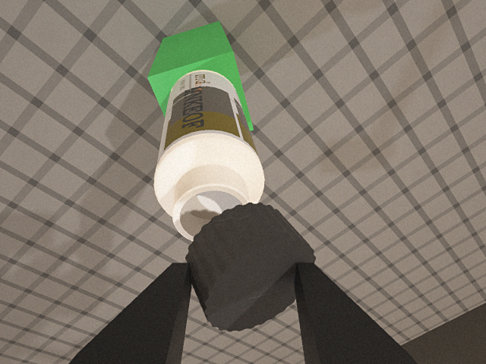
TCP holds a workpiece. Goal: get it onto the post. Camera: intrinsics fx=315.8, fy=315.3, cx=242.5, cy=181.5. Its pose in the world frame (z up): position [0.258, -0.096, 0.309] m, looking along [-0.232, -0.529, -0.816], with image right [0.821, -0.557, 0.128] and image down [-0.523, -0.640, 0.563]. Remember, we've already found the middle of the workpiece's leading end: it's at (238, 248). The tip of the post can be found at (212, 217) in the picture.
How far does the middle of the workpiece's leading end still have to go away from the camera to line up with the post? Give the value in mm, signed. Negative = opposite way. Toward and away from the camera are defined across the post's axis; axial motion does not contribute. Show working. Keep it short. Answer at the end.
Leading end at (238, 248), post at (212, 217)
Gap along the axis ≈ 16.7 mm
Pushed straight on, it lands at (232, 213)
Its miss has a component of 1.5 px nearer to the camera
Scale that way ≈ 2.18 px/mm
Offset = 1.5 / 2.18 = 0.7 mm
Answer: +0.7
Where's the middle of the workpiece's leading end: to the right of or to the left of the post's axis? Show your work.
Leading end at (238, 248), post at (212, 217)
Gap along the axis ≈ 16.7 mm
Pushed straight on, it lands at (232, 213)
Its miss has a component of 20.4 px to the right
Scale that way ≈ 2.87 px/mm
Offset = 20.4 / 2.87 = 7.1 mm
Answer: right
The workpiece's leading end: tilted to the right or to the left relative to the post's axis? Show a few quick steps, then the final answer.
Leading end at (238, 248)
10 mm back along its center line: (253, 271)
If it were straight, that would be at (242, 274)
The difference has a component of 11.2 px to the right
At about 3.55 px/mm, that's 11.2 / 3.55 = 3.2 mm
Its back end leans asin(3.2 / 10) = 19° that way, so its leading end points to the left
Answer: left
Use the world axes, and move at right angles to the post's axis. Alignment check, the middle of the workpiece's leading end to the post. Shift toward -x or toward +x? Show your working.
Move to the right ≈ -7.1 mm, along [0.86, -0.52, 0.00]
Move further from the camera ≈ 0.7 mm, along [-0.52, -0.86, 0.00]
x: -7.1 × 0.86 + 0.7 × -0.52 = -6.5 mm
Answer: -x
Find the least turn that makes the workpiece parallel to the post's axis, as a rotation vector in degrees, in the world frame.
[-10, -16, 0]
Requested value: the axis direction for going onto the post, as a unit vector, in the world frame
[0.00, 0.00, -1.00]
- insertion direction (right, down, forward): [-0.13, -0.56, 0.82]
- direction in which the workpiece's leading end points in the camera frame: [-0.43, -0.50, 0.75]
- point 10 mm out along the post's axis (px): (214, 237)
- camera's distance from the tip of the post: 11.1 cm
